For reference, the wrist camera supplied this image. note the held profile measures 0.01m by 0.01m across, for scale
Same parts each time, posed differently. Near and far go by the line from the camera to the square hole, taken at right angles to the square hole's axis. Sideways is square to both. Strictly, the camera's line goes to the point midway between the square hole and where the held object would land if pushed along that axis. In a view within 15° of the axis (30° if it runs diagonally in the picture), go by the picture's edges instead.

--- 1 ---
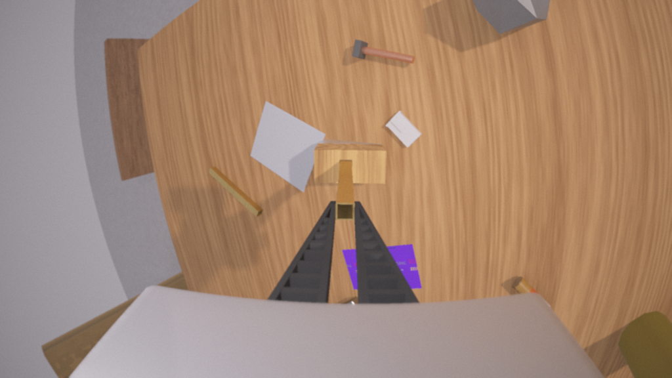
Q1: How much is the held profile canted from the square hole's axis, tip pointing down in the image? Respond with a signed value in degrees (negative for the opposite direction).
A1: 0
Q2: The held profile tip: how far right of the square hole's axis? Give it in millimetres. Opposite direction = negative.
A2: 0
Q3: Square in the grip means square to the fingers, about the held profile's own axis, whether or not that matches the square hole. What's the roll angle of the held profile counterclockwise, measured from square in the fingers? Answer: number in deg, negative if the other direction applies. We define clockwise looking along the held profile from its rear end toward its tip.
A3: 0
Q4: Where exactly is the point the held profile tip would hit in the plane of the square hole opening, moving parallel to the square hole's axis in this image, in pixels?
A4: [345, 165]

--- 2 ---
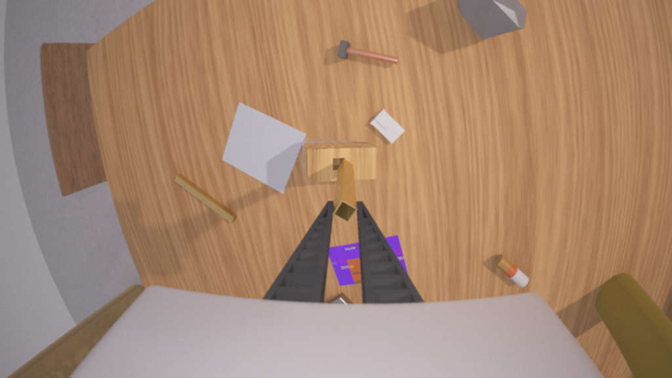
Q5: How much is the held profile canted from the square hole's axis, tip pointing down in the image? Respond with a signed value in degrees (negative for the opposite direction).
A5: 0
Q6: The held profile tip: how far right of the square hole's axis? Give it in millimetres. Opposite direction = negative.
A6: 4
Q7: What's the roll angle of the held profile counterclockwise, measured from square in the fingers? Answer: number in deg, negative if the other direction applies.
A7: -30
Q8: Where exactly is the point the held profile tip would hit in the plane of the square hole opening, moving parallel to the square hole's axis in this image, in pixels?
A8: [343, 164]

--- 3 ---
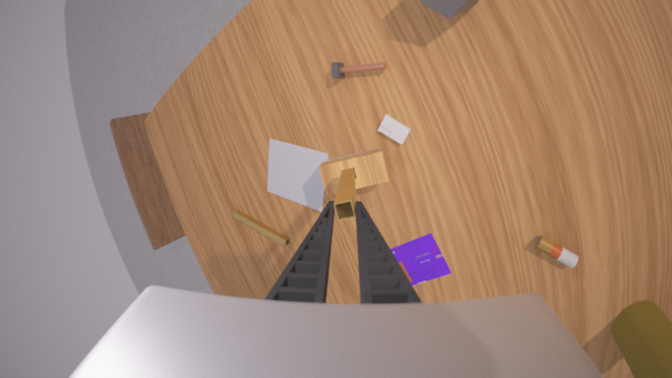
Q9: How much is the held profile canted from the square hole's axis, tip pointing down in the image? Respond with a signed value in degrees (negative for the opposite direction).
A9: -2
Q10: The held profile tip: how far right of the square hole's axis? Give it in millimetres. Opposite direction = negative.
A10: -1
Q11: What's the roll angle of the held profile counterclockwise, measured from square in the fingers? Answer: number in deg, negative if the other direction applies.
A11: 15
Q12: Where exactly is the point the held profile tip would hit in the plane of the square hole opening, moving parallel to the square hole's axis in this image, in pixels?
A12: [348, 170]

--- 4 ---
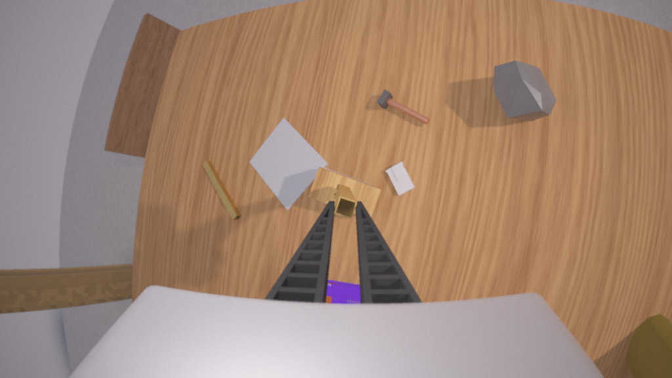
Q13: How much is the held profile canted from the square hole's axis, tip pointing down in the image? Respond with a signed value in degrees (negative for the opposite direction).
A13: 0
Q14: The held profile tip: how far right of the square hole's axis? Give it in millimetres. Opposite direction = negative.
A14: 1
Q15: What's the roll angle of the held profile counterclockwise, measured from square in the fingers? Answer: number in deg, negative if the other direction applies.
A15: -18
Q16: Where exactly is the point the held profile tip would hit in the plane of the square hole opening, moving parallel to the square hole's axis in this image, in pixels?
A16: [342, 189]

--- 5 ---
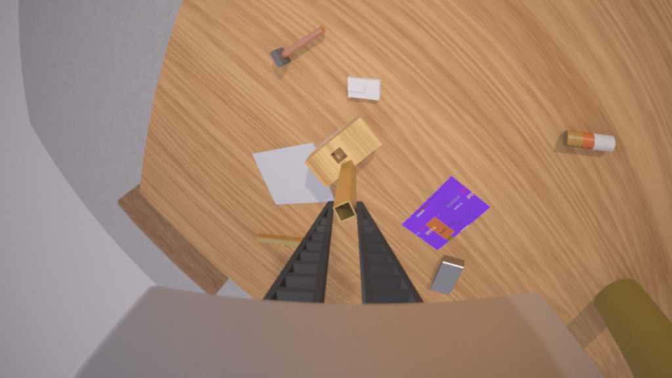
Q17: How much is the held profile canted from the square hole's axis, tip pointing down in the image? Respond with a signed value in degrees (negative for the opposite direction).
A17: 0
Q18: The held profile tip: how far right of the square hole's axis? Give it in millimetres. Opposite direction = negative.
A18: 9
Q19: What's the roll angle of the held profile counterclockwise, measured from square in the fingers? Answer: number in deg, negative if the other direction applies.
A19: 26
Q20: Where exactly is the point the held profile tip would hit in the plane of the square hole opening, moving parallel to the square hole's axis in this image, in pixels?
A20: [348, 166]

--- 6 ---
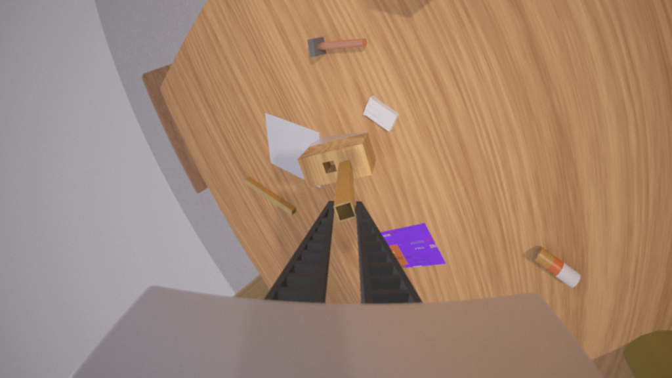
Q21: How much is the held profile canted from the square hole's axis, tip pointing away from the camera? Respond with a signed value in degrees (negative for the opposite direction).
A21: 14
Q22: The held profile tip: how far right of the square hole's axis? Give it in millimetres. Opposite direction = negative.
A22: 12
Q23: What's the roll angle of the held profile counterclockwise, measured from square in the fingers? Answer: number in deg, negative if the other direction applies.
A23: 19
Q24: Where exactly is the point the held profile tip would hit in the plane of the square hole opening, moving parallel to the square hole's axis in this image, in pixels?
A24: [346, 163]

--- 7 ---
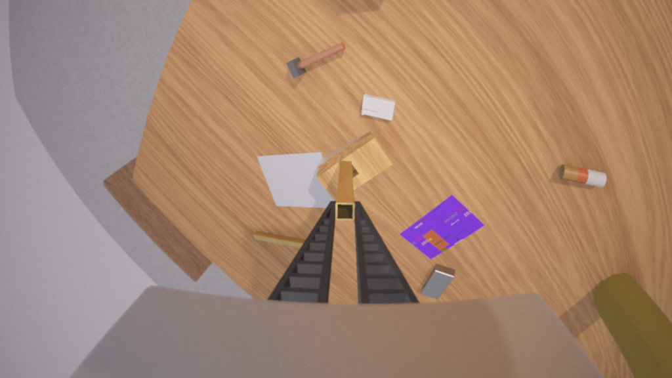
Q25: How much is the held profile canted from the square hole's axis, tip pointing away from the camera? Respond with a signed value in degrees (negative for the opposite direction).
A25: 3
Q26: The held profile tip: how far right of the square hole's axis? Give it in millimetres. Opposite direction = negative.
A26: -4
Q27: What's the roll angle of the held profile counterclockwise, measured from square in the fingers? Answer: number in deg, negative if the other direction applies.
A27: 0
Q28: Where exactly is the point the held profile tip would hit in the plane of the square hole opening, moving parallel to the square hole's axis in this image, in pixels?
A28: [345, 164]

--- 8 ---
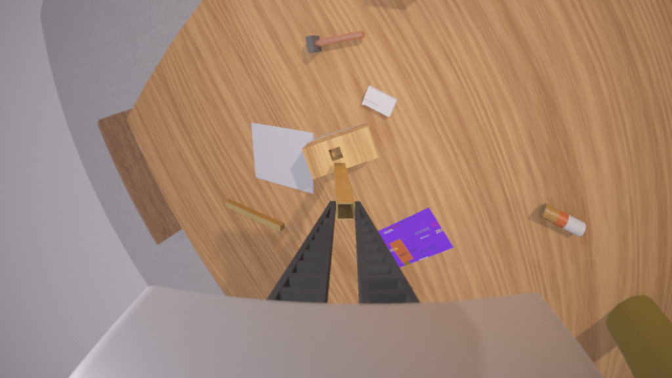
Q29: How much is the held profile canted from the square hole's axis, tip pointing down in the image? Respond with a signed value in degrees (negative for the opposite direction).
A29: 1
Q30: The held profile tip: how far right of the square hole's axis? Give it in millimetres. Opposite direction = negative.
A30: 4
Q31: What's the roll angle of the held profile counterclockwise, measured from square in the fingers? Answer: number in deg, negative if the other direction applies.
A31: 1
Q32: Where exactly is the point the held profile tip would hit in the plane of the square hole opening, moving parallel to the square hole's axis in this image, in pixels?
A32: [339, 165]
